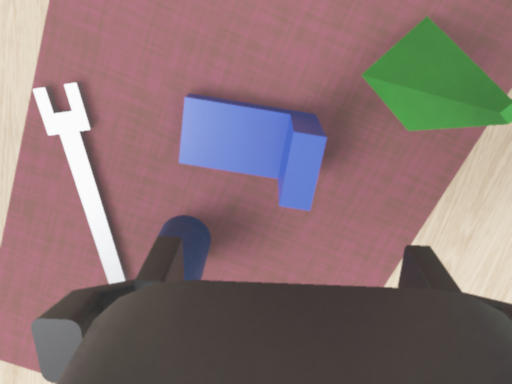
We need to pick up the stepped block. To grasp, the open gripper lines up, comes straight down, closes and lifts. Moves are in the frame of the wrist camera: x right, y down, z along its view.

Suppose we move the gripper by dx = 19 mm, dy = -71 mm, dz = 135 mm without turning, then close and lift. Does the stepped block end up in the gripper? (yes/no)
yes
